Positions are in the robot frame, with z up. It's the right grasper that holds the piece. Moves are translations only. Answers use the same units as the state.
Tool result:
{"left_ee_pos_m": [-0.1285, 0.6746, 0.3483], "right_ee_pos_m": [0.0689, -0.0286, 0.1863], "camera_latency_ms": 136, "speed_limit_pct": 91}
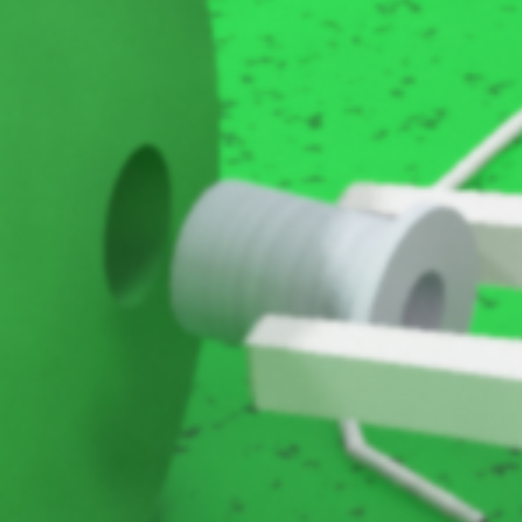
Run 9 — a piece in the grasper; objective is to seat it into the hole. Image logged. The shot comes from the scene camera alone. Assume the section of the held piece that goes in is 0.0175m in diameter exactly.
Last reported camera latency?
136 ms

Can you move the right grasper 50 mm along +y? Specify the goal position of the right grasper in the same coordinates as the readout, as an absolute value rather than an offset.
[0.0689, 0.0214, 0.1863]
